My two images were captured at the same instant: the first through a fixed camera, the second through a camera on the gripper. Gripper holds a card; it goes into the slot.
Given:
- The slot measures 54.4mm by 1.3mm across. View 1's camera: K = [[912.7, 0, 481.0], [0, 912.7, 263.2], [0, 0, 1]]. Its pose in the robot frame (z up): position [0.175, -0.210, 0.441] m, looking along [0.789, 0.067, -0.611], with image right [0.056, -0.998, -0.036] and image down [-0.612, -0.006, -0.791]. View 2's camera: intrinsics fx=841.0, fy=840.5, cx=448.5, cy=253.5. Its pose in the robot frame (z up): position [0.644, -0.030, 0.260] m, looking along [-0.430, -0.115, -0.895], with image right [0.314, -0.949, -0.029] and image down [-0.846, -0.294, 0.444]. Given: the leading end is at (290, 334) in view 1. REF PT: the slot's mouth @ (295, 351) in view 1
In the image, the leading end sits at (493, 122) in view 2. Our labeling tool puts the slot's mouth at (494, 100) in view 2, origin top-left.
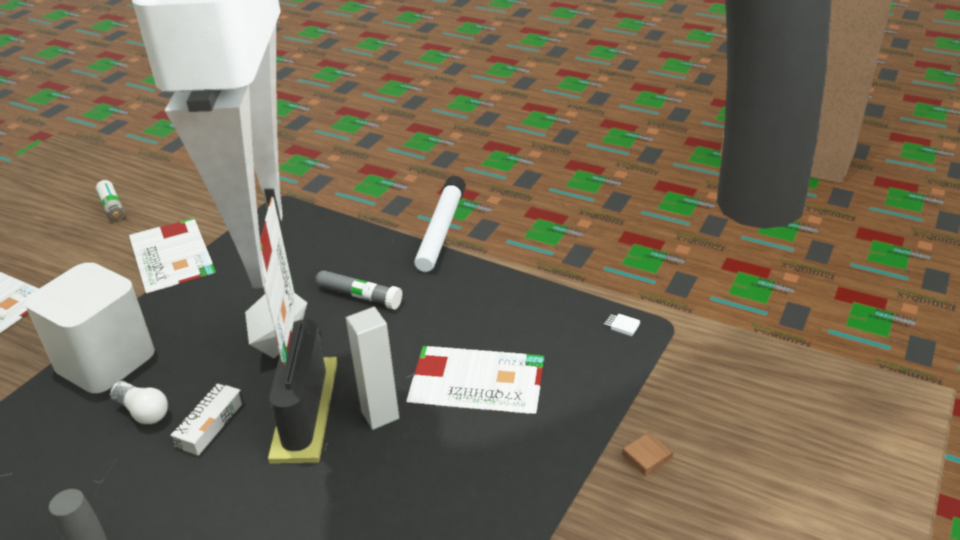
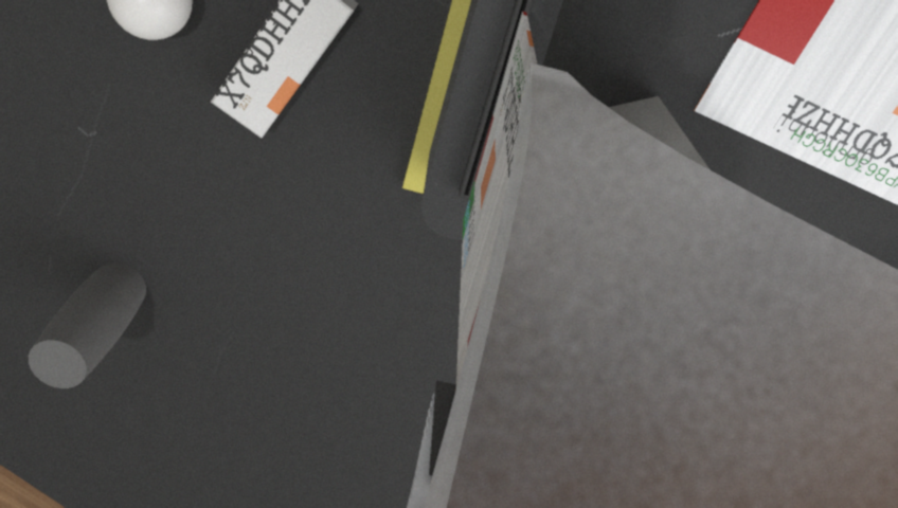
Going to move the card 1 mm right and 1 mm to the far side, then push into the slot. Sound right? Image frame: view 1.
Not yet. Tilt the card's tail end 2 deg to the far side, pivoting on its leading end. Then make that move, and guide it straight in.
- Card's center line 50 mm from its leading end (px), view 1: (276, 273)
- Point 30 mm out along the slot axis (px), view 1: (287, 315)
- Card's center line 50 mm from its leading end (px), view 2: (496, 212)
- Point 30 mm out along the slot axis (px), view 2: (497, 138)
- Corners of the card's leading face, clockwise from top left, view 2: (520, 17), (524, 18), (468, 215), (464, 214)
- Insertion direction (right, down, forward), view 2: [0.03, -0.44, 0.90]
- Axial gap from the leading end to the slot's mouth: 15 mm
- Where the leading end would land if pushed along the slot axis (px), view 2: (491, 104)
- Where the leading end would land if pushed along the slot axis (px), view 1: (294, 352)
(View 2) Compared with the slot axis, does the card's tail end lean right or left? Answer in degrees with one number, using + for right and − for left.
0
